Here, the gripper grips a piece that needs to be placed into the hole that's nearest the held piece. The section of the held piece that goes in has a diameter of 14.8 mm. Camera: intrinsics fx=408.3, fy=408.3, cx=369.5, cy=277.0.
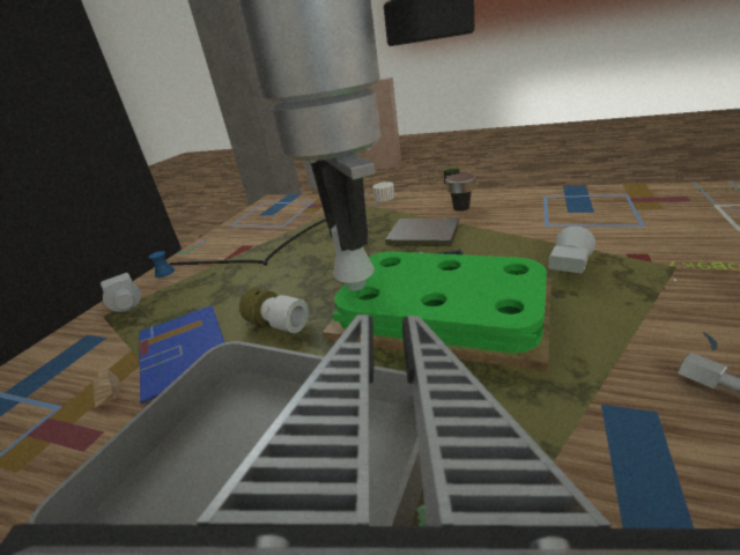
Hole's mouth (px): (367, 292)
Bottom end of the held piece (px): (355, 285)
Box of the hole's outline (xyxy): [355, 286, 379, 299]
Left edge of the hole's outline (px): (355, 295)
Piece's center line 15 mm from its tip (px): (353, 268)
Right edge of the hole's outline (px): (379, 290)
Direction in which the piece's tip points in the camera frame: [0.11, 0.83, 0.55]
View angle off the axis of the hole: 59°
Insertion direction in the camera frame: [0.14, 0.86, 0.48]
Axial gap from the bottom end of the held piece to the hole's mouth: 0.14 cm
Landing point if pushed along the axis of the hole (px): (356, 286)
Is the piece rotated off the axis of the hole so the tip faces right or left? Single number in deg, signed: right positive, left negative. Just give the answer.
-1
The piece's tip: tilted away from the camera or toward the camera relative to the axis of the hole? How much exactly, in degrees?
Away, 4°
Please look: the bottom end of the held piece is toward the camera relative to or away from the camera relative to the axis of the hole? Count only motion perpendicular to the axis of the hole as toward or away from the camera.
Away
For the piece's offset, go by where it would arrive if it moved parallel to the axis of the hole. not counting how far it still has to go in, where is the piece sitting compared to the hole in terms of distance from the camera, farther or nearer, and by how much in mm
farther, 11.3 mm
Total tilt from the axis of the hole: 4°
